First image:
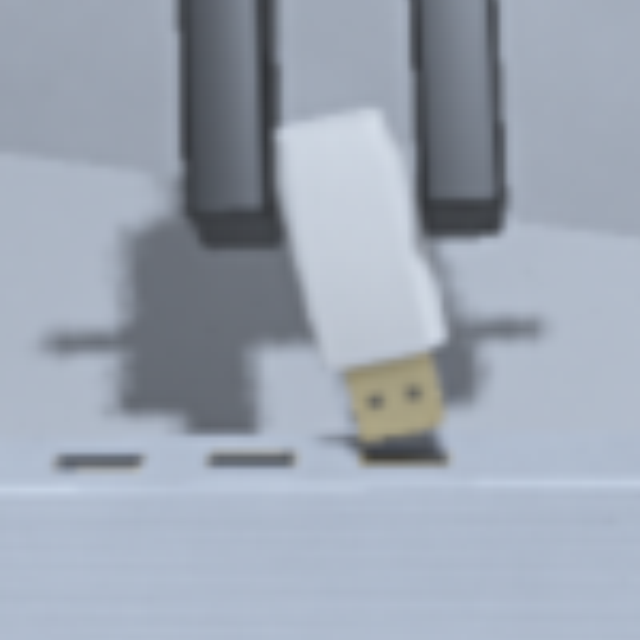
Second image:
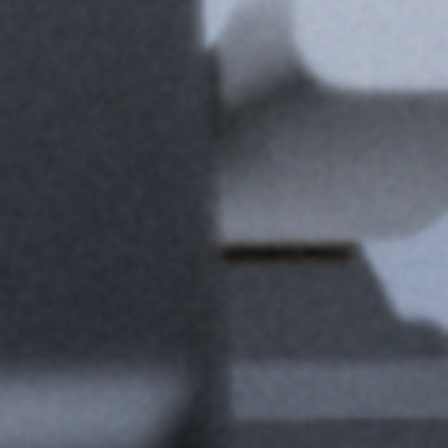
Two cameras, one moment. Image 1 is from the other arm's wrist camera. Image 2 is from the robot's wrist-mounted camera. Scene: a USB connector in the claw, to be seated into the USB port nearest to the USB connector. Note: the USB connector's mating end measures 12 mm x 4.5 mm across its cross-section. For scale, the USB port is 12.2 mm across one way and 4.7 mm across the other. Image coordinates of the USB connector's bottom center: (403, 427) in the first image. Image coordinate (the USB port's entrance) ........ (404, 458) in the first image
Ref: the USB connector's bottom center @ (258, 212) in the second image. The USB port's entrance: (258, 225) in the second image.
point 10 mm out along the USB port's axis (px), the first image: (402, 392)
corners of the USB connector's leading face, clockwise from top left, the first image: (362, 430), (445, 412), (446, 425), (361, 443)
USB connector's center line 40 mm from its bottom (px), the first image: (337, 158)
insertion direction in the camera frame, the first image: [0.03, 0.94, 0.35]
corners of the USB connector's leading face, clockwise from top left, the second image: (166, 178), (346, 179), (349, 247), (168, 247)
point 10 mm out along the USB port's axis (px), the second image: (259, 197)
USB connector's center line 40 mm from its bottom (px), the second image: (415, 49)
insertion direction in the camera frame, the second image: [0.01, 0.33, 0.94]
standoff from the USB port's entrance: 5 mm
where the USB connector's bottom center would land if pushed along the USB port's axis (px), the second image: (258, 225)
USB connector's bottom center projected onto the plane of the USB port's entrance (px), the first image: (404, 458)
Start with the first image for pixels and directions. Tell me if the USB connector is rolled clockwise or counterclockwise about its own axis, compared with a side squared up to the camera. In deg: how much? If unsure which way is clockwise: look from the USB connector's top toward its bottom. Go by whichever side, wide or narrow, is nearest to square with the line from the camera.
Hard to tell from this view: somewhere between 29° clockwise and 6° counterclockwise. I'd look again from closer, or from another side.
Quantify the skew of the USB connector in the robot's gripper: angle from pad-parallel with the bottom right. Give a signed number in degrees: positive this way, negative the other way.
+10
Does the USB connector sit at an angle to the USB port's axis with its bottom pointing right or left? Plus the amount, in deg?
right, 11°
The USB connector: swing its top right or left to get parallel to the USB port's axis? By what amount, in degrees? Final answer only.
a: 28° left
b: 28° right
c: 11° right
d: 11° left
c
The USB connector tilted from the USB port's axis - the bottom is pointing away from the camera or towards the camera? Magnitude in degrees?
0°
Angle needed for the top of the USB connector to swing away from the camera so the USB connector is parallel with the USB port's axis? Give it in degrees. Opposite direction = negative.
0
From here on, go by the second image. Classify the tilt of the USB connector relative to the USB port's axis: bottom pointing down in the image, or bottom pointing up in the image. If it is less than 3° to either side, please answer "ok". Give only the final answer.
ok
